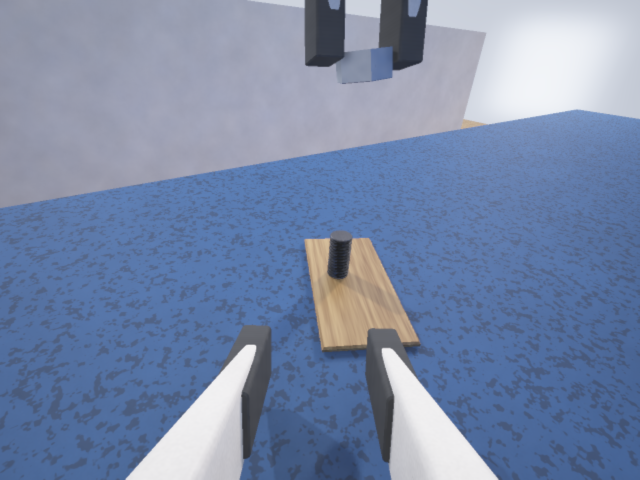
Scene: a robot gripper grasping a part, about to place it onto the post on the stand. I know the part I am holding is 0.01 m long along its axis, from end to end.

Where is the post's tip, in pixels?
[341, 235]
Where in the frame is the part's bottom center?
[363, 80]
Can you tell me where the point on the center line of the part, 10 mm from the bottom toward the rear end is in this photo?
[362, 50]
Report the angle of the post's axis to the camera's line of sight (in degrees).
60
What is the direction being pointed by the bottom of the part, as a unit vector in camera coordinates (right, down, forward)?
[0.10, 0.87, 0.48]
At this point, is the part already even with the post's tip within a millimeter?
No
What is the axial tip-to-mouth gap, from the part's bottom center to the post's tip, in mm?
73.9
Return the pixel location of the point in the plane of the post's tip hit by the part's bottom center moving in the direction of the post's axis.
[345, 242]
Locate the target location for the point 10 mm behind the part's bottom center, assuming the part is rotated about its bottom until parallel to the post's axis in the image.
[367, 50]
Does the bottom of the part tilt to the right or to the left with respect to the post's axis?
Right
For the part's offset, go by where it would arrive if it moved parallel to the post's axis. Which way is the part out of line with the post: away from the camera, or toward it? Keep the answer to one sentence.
It is out of line toward the camera.
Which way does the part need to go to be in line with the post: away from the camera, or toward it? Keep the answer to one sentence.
It needs to go away from the camera.
